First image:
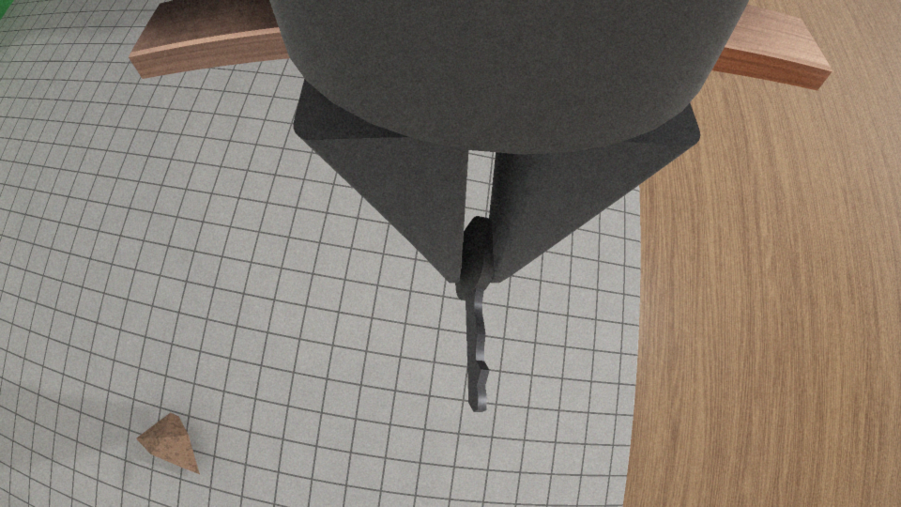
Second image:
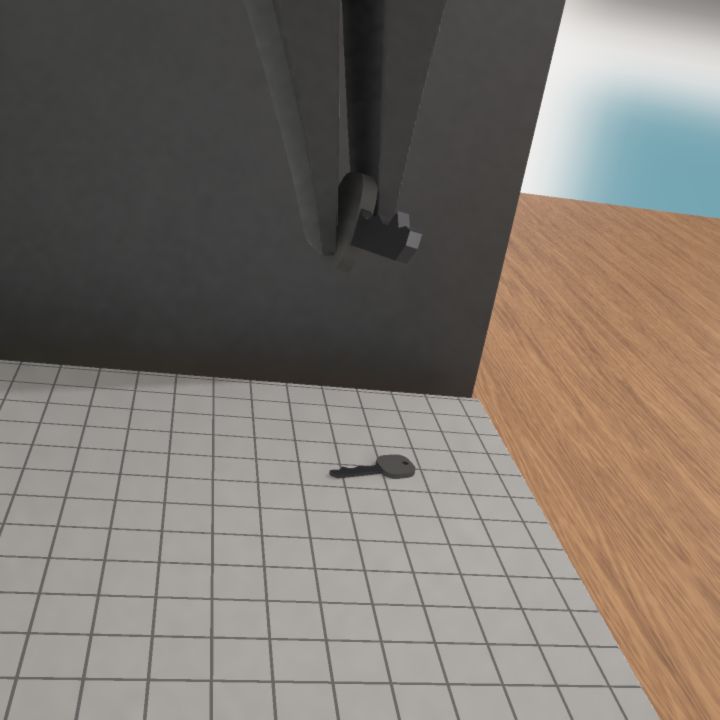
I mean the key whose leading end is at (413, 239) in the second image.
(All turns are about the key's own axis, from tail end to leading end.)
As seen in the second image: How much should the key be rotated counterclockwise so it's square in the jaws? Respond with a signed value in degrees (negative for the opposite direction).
19.8
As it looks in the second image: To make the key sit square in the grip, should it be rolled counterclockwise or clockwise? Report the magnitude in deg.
counterclockwise, 19.8 degrees
